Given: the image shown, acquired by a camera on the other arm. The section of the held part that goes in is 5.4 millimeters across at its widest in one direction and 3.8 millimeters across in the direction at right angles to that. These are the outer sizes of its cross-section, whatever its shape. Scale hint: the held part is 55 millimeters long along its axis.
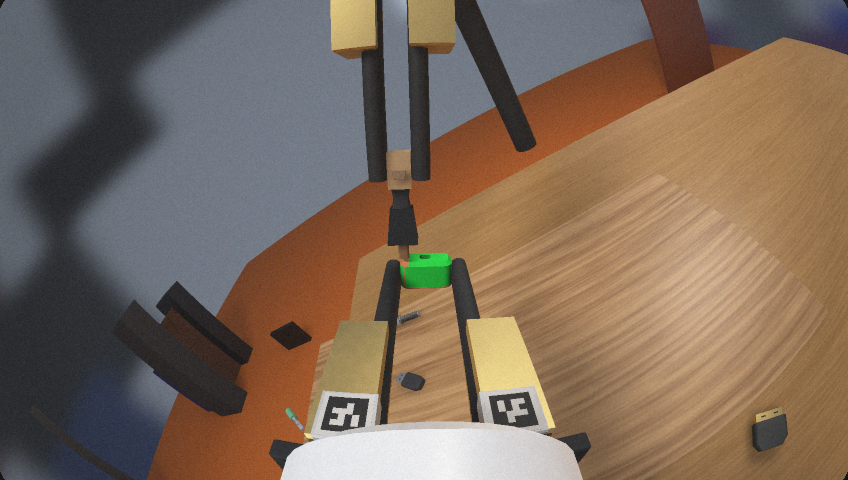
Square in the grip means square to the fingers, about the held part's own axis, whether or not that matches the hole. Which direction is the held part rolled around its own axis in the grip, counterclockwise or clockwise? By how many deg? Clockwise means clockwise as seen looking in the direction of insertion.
Can't tell exactly from this view: probably between 33° clockwise and 13° counterclockwise. A closer look or another angle would help.
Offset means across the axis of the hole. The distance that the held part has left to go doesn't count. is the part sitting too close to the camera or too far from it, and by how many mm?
too close to the camera, 3.2 mm
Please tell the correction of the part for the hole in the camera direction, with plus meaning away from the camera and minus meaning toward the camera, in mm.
+3.2 mm
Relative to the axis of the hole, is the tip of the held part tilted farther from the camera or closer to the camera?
Closer
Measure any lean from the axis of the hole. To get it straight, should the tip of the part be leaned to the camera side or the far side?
Lean it 4° to the far side.
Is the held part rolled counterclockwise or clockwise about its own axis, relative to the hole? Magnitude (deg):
Hard to tell from this view: somewhere between 41° clockwise and 5° counterclockwise. A closer look or another angle would help.
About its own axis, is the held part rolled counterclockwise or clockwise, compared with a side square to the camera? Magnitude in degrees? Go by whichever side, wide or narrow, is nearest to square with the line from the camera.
Hard to tell from this view: somewhere between 36° clockwise and 10° counterclockwise. I'd look again from closer, or from another side.
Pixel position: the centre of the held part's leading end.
(404, 257)
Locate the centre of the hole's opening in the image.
(425, 256)
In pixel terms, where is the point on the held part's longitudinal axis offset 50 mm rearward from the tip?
(399, 161)
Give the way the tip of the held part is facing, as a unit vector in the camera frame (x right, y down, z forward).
[0.02, 0.92, 0.38]
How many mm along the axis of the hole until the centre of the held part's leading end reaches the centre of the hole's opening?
2.1 mm
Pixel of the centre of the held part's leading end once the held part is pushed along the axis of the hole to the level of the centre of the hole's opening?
(404, 260)
